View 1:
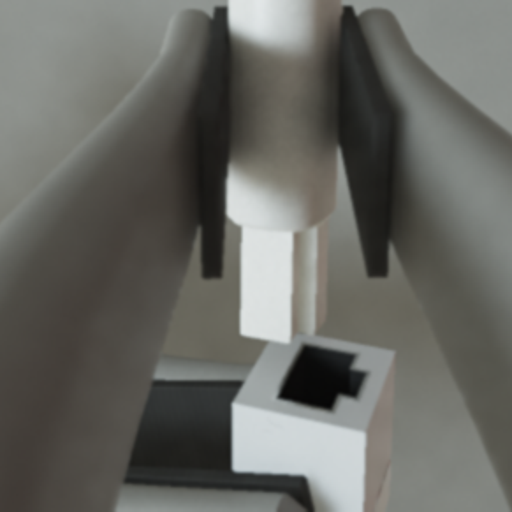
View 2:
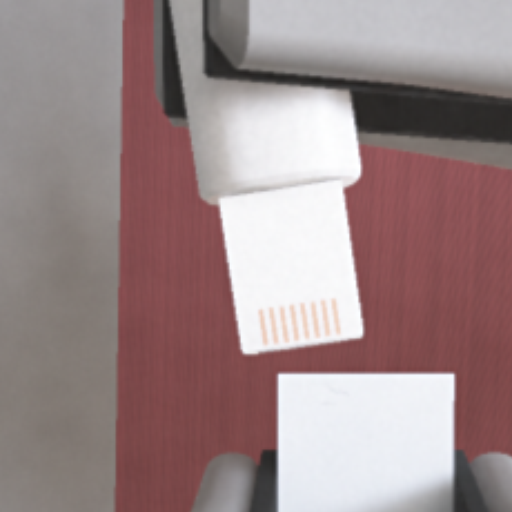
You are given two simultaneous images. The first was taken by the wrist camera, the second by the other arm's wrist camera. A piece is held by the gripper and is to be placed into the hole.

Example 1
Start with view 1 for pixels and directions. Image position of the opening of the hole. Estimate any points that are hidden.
(317, 376)

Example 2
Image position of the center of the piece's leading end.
(280, 322)

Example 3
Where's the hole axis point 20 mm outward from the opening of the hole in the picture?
(319, 233)

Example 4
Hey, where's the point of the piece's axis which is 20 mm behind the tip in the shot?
(283, 176)

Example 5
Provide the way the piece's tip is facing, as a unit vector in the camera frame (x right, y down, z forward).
[-0.01, 0.99, 0.15]

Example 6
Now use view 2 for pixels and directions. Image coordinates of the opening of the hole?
(363, 375)

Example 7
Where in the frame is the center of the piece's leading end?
(304, 345)

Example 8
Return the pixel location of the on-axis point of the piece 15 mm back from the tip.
(281, 191)

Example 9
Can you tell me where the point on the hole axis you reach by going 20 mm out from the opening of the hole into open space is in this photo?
(363, 179)

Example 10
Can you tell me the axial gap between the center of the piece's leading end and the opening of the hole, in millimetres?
2.8

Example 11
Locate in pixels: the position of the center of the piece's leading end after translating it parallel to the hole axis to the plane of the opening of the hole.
(304, 374)

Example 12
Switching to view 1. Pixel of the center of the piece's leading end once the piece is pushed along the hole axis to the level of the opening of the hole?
(280, 340)

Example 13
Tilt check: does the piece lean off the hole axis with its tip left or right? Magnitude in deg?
0.7 degrees left

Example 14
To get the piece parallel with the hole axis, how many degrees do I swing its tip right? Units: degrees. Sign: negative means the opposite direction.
0.7

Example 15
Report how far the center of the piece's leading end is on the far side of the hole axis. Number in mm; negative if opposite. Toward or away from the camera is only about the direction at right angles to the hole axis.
7.7

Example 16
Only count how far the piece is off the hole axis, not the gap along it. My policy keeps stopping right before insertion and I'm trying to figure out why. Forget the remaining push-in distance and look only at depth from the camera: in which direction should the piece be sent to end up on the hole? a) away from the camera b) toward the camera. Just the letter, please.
b

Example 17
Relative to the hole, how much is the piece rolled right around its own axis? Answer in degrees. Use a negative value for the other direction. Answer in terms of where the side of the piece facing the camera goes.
-1.6

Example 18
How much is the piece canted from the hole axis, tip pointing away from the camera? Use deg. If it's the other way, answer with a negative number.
-8.5

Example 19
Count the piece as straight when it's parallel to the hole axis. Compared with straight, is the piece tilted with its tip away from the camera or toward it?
It's tilted with its tip toward the camera.

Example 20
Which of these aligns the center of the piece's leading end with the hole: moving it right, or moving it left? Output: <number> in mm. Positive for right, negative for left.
4.8

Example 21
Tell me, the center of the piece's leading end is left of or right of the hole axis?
Left

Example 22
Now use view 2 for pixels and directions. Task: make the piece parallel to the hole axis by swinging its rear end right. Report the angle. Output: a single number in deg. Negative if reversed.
8.4

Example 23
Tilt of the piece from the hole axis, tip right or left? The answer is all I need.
Right
